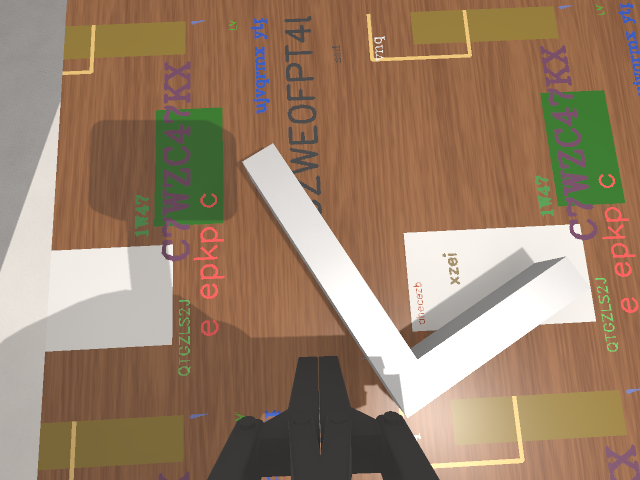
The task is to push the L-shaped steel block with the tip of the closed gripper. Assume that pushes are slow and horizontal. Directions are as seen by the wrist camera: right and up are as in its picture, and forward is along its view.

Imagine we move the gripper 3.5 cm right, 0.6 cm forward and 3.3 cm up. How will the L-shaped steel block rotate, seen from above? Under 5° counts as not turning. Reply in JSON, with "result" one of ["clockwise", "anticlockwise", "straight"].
{"result": "straight"}

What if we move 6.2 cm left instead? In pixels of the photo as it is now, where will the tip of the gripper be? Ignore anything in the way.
[163, 370]
